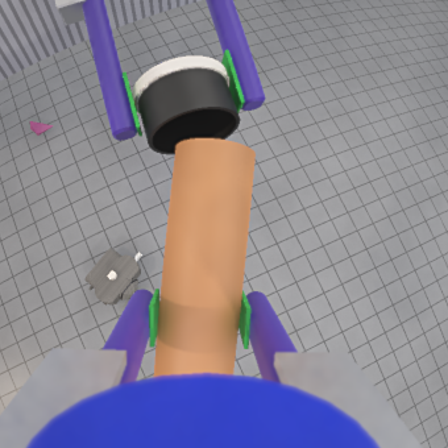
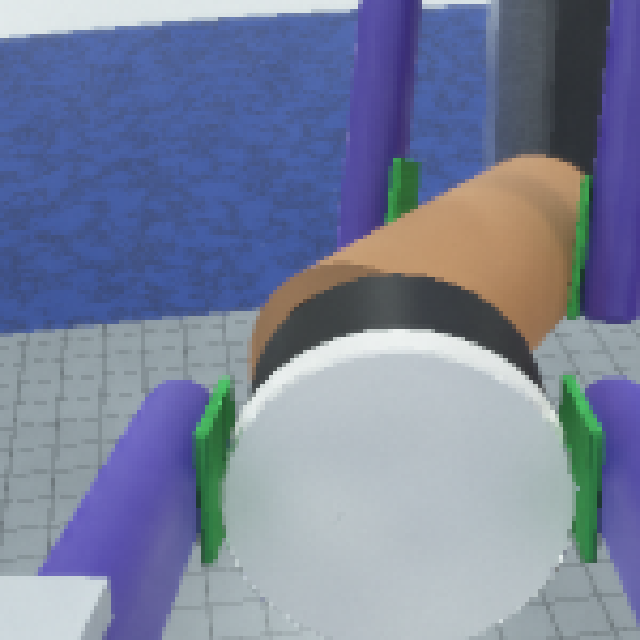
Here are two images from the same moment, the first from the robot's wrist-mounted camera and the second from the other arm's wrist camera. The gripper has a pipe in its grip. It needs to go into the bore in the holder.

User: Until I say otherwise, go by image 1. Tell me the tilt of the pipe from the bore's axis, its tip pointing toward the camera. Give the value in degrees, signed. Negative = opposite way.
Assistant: 5

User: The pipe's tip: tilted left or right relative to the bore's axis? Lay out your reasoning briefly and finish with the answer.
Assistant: Tip at (215, 151)
50 mm back along its center line: (203, 266)
If it were straight, that would be at (249, 261)
The difference has a component of 45.4 px left
At about 2.43 px/mm, that's 45.4 / 2.43 = 18.7 mm
Its tail end leans asin(18.7 / 50) = 22° that way, so its tip points right
Final answer: right

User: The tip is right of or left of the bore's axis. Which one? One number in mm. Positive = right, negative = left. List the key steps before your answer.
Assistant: Tip at (215, 151), bore at (194, 132)
Gap along the axis ≈ 11.1 mm
Pushed straight in, it lands at (208, 129)
Its miss has a component of 14.4 px right
Scale that way ≈ 2.3 px/mm
Offset = 14.4 / 2.3 = 6.3 mm
Final answer: 6.3
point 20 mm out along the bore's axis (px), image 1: (206, 172)
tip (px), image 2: (352, 376)
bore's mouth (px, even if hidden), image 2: (396, 410)
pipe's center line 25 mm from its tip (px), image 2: (410, 330)
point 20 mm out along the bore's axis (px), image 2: (395, 348)
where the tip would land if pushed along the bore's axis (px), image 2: (351, 412)
